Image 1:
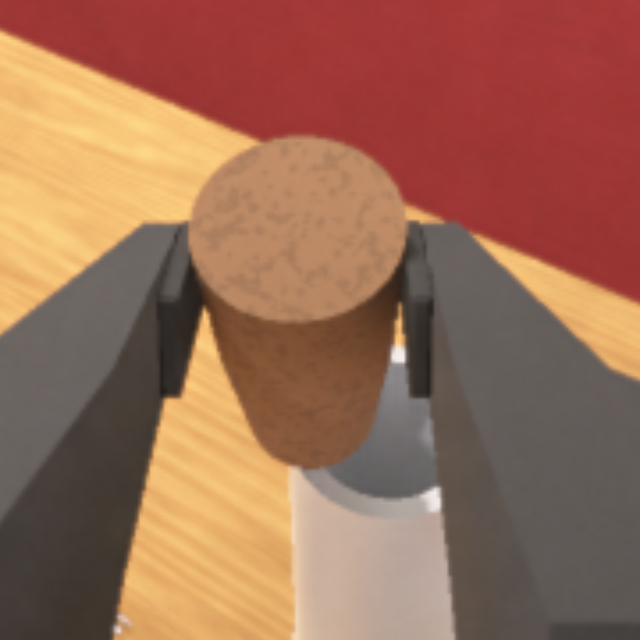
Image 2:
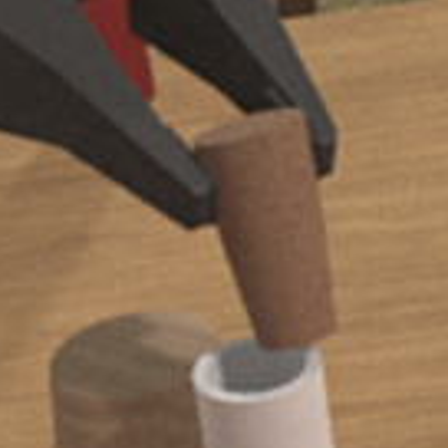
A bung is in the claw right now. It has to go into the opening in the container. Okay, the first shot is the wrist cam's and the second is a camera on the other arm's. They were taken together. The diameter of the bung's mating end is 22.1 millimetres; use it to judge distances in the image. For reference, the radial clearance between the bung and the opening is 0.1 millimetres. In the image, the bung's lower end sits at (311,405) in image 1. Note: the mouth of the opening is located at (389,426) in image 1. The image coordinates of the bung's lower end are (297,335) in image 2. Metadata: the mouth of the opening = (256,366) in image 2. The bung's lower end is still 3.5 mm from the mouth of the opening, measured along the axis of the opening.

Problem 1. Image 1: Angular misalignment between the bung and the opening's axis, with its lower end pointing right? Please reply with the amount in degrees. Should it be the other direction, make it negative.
1
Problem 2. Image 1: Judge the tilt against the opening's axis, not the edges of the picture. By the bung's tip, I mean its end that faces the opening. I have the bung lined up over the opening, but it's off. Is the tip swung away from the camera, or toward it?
Away from the camera.
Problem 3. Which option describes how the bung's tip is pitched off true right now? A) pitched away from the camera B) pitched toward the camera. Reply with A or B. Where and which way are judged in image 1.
A
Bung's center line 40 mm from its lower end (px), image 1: (299,248)
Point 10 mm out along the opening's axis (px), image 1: (391,379)
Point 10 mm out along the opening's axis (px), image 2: (250,325)
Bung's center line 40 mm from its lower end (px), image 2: (253,150)
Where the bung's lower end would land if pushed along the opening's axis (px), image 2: (299,349)
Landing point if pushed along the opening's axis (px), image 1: (311,422)
